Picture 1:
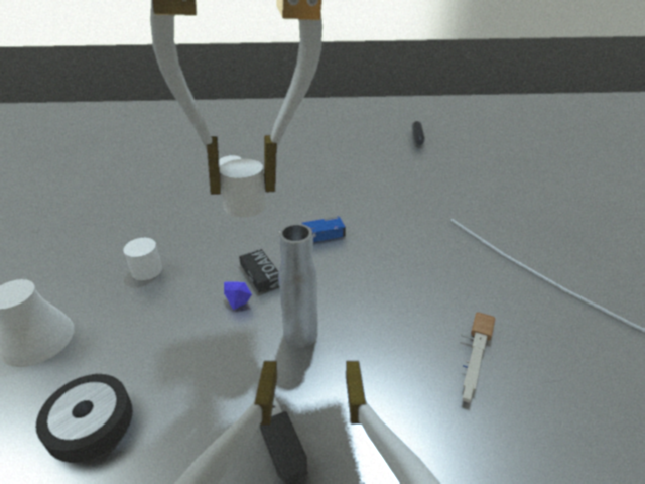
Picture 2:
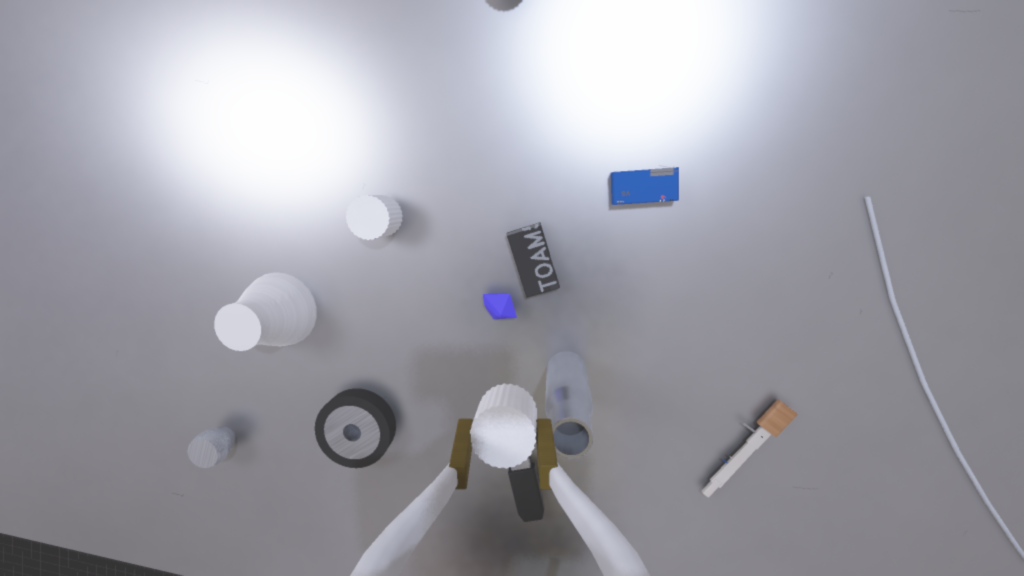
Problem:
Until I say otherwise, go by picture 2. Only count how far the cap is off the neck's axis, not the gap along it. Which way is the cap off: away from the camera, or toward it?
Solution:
toward
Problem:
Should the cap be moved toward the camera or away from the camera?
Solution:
away from the camera
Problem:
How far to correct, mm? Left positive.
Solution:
-28 mm
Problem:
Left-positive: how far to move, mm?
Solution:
-28 mm
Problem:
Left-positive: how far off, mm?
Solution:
28 mm
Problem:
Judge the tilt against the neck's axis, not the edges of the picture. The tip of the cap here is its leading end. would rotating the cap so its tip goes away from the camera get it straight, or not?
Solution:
no
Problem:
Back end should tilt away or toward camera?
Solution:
away
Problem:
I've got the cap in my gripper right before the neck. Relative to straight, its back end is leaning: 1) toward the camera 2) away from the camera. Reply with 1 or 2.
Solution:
1
